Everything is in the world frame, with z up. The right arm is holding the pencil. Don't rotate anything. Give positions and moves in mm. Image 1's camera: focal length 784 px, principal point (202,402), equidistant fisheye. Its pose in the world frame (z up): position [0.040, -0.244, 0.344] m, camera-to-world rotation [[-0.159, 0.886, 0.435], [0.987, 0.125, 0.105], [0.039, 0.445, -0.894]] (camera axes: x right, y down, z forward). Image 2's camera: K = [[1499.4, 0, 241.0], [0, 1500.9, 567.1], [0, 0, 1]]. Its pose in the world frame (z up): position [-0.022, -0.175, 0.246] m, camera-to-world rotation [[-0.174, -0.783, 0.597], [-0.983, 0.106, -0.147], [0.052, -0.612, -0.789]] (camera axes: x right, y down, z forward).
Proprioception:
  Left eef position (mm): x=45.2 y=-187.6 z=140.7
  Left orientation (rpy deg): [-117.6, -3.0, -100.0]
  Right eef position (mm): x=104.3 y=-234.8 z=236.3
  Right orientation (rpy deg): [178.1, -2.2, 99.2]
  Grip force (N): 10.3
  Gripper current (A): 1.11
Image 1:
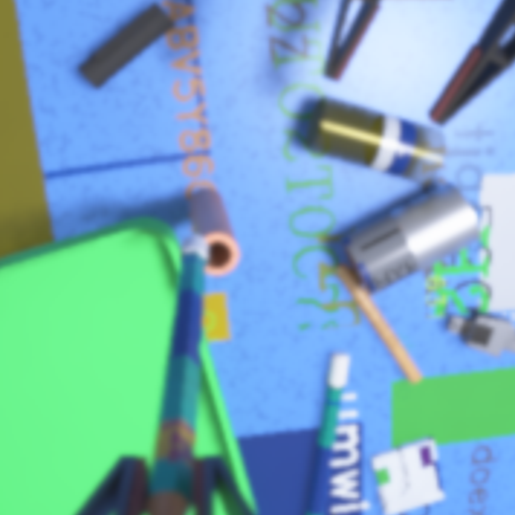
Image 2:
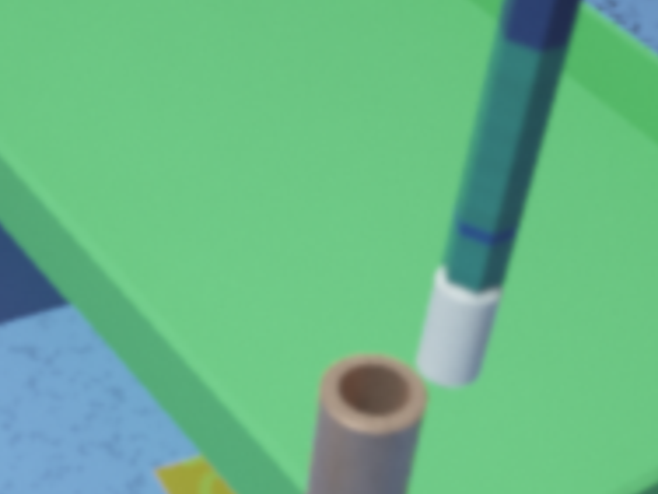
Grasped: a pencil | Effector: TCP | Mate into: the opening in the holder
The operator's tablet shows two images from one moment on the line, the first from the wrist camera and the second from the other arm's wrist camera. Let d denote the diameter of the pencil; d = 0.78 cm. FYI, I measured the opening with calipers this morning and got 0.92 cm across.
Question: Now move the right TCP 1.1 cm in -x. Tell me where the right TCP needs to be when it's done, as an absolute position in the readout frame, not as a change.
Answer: x=93.3 y=-234.8 z=236.3
